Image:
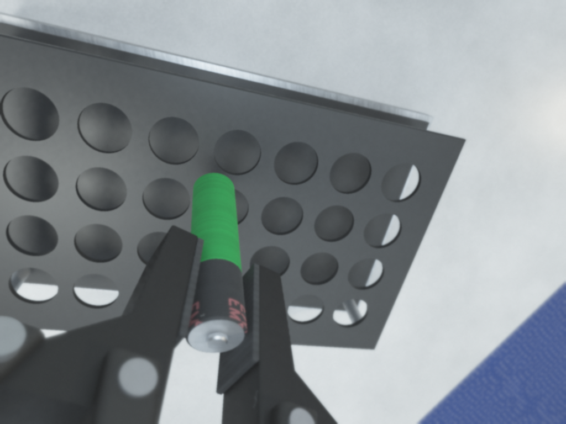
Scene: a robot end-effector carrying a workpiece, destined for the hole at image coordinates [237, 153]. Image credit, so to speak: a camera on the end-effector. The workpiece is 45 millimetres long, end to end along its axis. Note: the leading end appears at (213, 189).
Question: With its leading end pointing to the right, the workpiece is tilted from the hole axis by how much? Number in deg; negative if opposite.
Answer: 1
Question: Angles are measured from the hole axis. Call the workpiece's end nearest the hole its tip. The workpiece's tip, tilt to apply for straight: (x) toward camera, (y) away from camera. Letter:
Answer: y
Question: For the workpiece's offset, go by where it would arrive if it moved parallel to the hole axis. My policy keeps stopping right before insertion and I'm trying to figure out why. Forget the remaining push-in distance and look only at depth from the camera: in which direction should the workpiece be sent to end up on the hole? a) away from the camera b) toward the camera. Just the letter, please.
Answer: b
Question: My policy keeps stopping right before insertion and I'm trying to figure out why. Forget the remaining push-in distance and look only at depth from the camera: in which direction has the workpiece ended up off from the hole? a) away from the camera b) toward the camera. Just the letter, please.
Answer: a
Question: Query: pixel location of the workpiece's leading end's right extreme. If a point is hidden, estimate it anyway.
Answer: (233, 187)
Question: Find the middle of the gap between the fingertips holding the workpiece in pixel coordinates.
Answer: (215, 269)
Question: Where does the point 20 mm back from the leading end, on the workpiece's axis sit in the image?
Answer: (214, 241)
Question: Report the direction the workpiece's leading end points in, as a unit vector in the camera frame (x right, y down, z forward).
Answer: [-0.15, -0.62, 0.77]
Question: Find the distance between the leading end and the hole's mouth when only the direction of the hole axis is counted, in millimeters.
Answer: 8.7
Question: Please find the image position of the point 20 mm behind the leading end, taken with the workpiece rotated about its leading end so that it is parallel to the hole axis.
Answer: (214, 224)
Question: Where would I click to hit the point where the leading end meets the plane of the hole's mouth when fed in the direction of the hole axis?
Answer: (213, 177)
